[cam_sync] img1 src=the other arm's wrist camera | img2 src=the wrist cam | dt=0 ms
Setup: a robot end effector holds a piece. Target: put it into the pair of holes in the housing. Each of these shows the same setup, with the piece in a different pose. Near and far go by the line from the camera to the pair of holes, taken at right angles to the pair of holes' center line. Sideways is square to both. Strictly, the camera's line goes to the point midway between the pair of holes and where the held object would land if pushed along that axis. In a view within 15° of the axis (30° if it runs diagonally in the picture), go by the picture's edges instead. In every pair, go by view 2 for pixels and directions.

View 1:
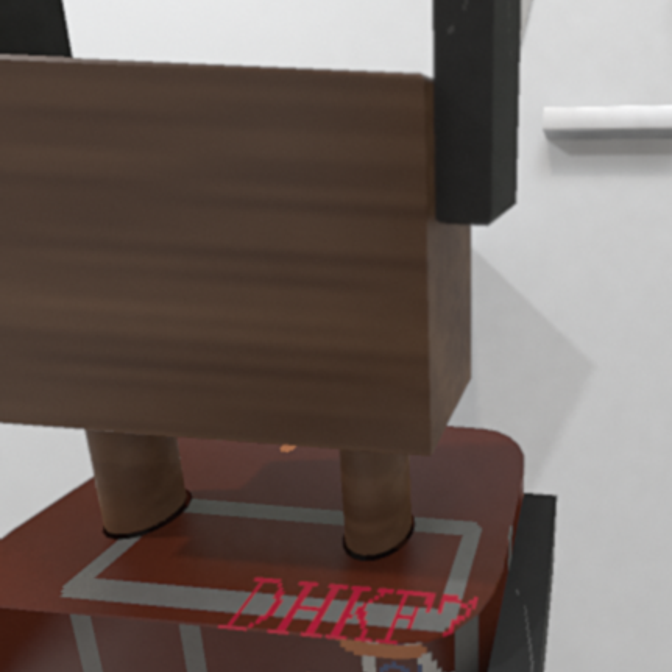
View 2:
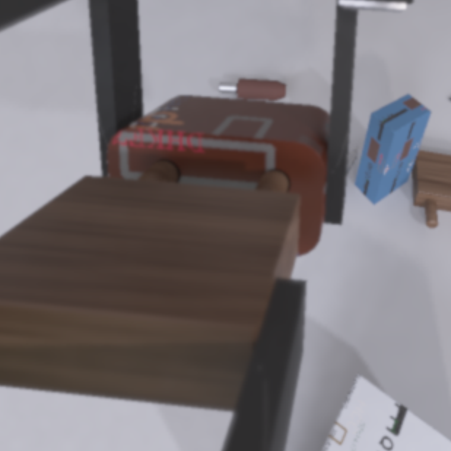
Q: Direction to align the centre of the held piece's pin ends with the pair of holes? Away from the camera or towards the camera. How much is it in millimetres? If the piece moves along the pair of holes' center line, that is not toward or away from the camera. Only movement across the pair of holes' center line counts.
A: Away, 0.2 mm
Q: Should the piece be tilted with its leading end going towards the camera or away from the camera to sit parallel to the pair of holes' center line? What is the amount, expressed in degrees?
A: 0 degrees
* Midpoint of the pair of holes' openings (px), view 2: [220, 178]
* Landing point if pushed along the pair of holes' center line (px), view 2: [219, 177]

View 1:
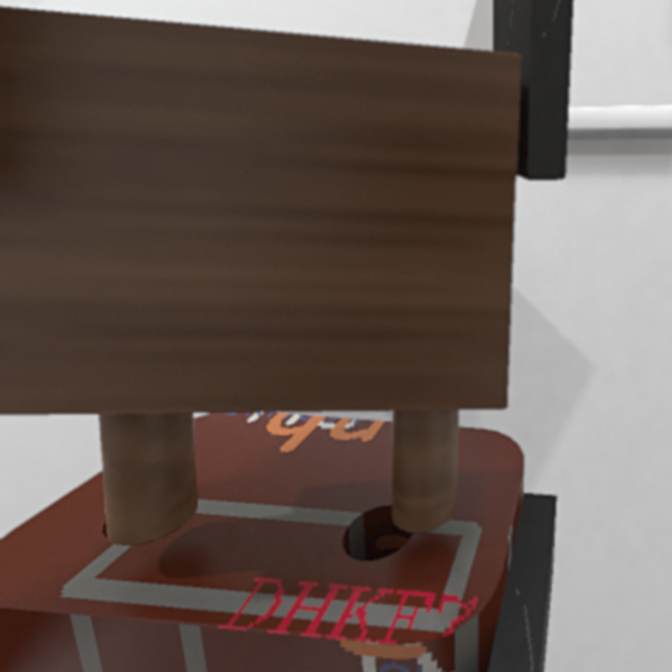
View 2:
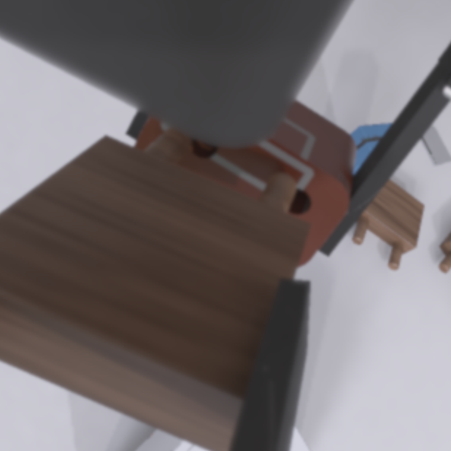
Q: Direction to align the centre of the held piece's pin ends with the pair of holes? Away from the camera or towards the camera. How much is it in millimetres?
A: Away, 2.2 mm
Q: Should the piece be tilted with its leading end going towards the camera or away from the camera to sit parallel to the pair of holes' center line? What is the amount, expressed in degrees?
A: Away, 6 degrees
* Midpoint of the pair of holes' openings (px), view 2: [250, 173]
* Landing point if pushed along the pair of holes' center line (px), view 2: [235, 155]

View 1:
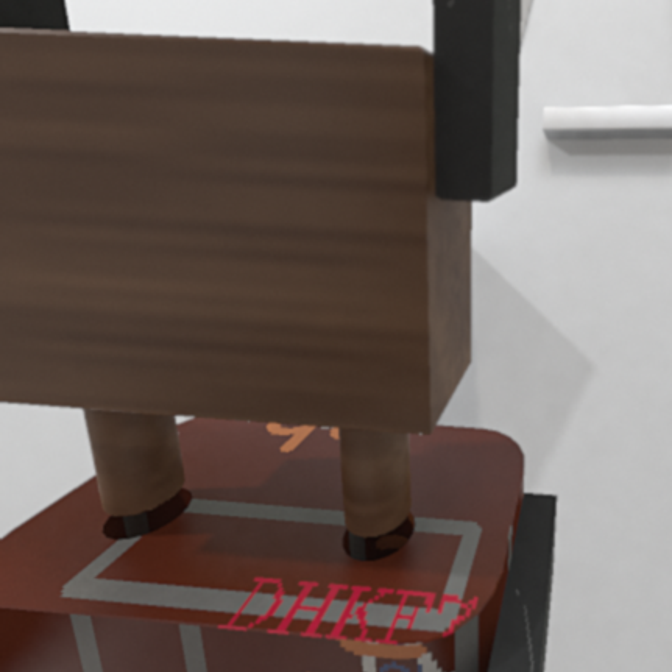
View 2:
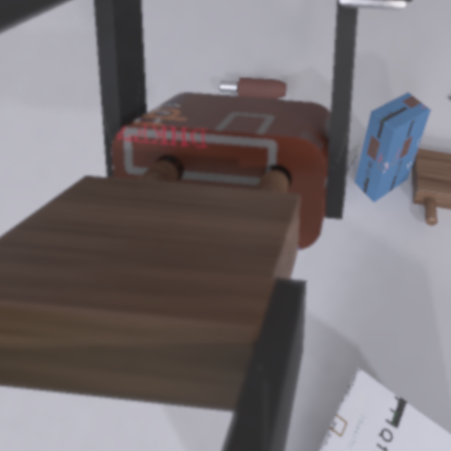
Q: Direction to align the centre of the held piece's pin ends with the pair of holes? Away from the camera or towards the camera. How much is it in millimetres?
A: 0.0 mm
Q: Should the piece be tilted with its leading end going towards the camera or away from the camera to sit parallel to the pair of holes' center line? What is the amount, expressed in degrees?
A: 0 degrees
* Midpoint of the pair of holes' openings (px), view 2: [222, 173]
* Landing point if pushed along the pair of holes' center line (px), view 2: [222, 173]
